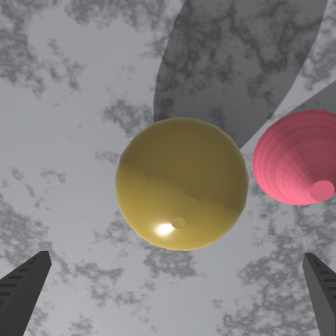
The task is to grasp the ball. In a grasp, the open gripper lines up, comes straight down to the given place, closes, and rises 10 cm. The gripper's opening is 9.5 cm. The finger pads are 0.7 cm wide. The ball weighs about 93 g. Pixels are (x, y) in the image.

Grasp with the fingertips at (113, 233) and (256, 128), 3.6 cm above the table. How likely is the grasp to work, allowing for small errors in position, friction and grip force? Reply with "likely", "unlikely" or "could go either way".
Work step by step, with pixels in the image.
Way in: clear.
The fingers overlap it by 3.1 cm from their tips.
Width at the pads: 6.6 cm
Once gripped, the pads press on it about 10° from head-on.
Weight: about 93 g
Center of mass: (182, 183), 0.1 cm horizontally from the middle of where it's gripped
The pads can hold that.
Answer: likely
